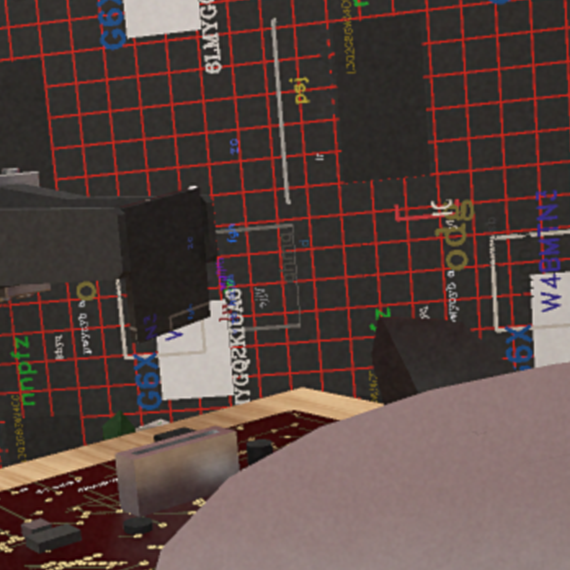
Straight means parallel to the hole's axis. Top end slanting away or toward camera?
toward
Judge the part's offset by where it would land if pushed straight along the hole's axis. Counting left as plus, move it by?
2 mm
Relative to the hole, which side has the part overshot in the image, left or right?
Right
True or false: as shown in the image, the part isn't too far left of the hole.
True
